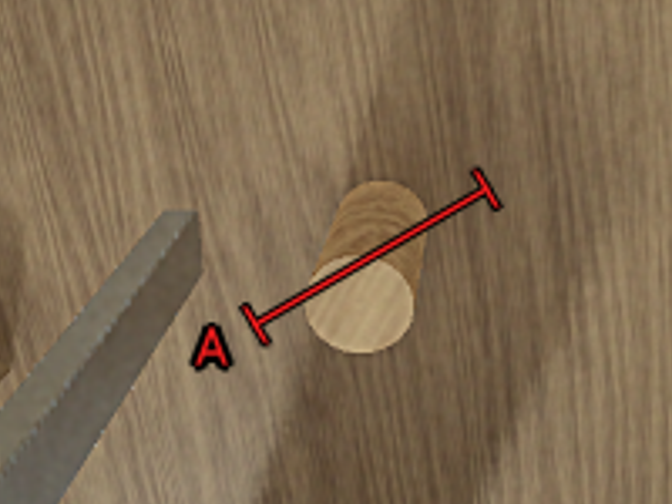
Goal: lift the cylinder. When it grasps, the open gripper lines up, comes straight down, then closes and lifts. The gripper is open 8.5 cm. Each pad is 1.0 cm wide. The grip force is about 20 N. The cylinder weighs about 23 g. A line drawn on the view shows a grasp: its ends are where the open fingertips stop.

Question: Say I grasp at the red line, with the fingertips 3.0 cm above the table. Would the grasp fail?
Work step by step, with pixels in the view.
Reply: Open fingertips: (255, 324) and (486, 189)
Way in: clear.
The fingers overlap it by 2.1 cm from their tips.
Width at the pads: 3.0 cm
Once gripped, the pads press on it head-on.
Weight: about 23 g
Center of mass: (371, 260), 0.3 cm horizontally from the middle of where it's gripped
The pads can hold that.
Answer: No
